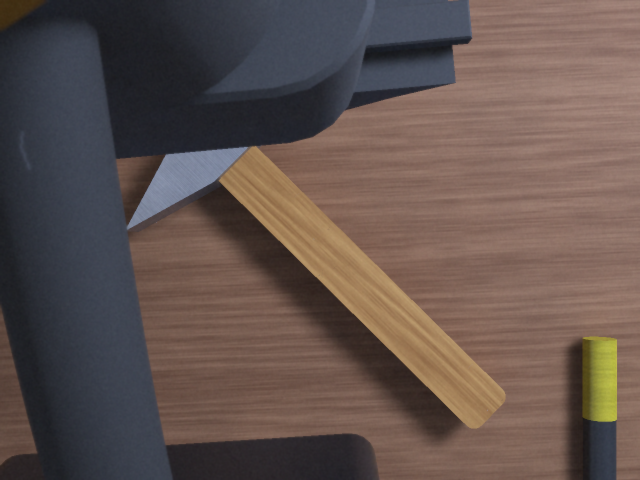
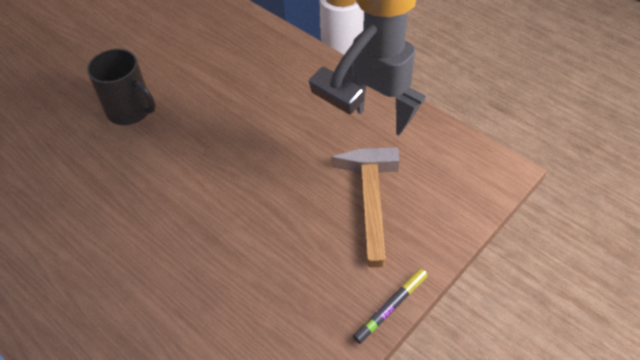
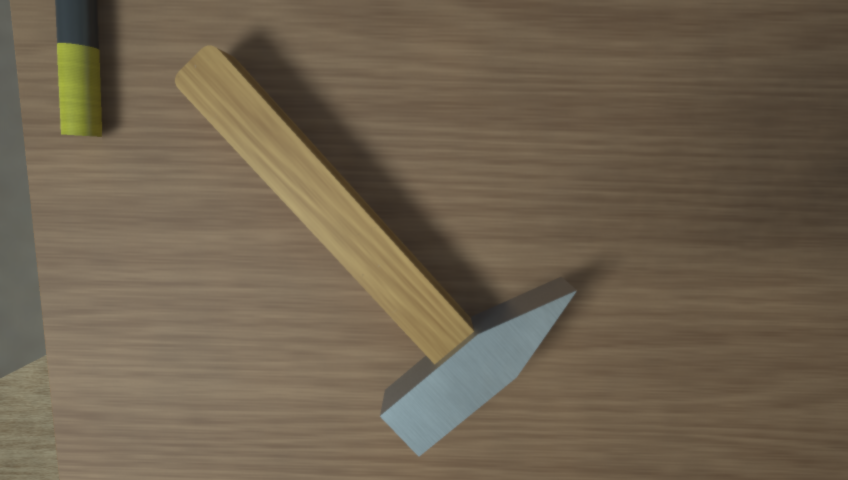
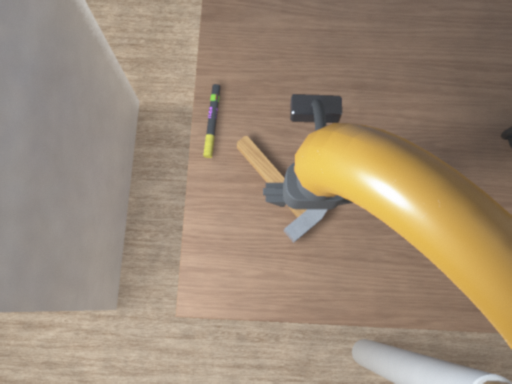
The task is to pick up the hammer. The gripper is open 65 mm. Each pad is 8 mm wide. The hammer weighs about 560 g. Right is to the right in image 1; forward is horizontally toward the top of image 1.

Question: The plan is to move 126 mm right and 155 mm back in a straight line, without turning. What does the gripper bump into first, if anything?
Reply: Nothing
